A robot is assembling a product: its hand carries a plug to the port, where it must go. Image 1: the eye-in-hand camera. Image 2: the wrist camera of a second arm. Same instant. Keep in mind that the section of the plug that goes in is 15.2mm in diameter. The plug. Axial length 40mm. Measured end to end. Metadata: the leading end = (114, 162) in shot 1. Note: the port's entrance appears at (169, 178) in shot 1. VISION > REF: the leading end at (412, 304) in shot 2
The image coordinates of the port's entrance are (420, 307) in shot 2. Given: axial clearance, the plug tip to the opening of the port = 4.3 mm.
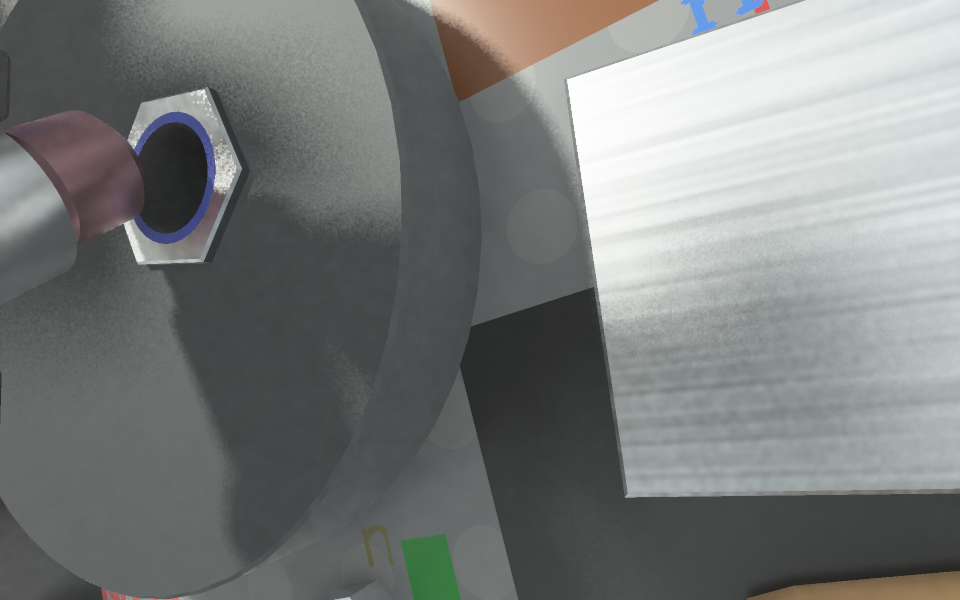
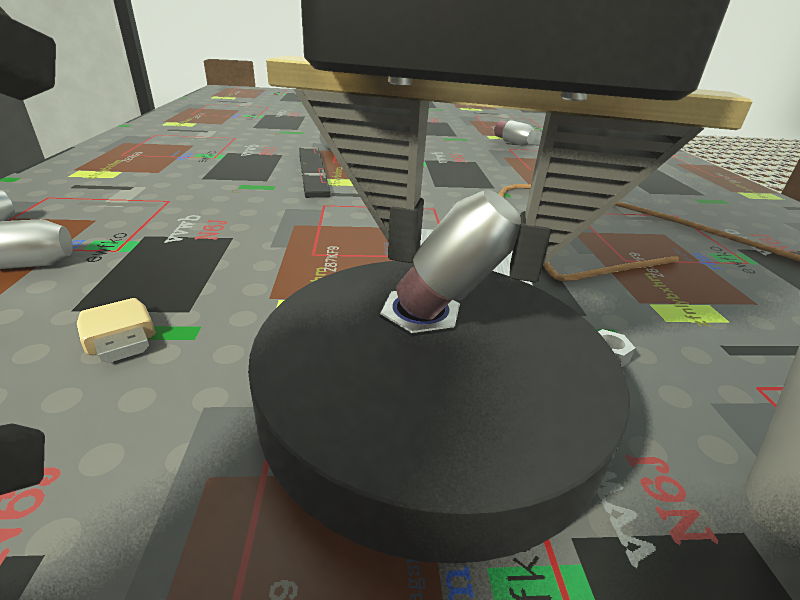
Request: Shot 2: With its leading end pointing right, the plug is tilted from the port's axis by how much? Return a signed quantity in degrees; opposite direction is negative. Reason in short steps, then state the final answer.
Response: Leading end at (412, 304)
30 mm back along its center line: (476, 234)
If it were straight, that would be at (420, 210)
The difference has a component of 58.3 px right
At about 3.74 px/mm, that's 58.3 / 3.74 = 15.6 mm
Its back end leans asin(15.6 / 30) = 31° that way, so its leading end points left
Answer: -31
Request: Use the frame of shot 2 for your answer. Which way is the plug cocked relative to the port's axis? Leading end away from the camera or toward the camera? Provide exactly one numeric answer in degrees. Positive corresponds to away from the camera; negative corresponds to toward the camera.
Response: 6
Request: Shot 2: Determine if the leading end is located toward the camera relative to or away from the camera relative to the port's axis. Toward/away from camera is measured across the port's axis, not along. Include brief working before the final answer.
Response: Shot 2: leading end at (412, 304), port at (420, 307)
Shot 1: leading end at (114, 162), port at (169, 178)
Let g be the gap along the axis, d the offset away from shot 2's camera, and s the offset to the right in shot 2
s ≈ -2.6 mm
In shot 2 it looks 0.8 mm out along the axis: 0.84 g + 0.55 d + 0.01 s = 0.8
In shot 1 it looks 6.8 mm out along the axis: 0.82 g - 0.53 d - 0.22 s = 6.8
Solving: g = 4.3 mm, d = -5.1 mm
Answer: Toward
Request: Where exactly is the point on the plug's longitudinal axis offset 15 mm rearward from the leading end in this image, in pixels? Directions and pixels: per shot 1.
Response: (3, 204)
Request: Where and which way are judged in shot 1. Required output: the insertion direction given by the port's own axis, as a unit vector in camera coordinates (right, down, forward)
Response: [0.45, 0.03, 0.89]
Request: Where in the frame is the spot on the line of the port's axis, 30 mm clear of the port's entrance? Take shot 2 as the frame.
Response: (429, 219)
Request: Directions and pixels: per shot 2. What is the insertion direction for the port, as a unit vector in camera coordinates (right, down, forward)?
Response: [-0.05, 0.84, 0.54]
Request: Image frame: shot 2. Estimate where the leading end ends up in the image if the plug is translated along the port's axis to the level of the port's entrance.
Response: (412, 315)
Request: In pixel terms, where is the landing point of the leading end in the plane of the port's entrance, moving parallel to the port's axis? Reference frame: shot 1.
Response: (144, 169)
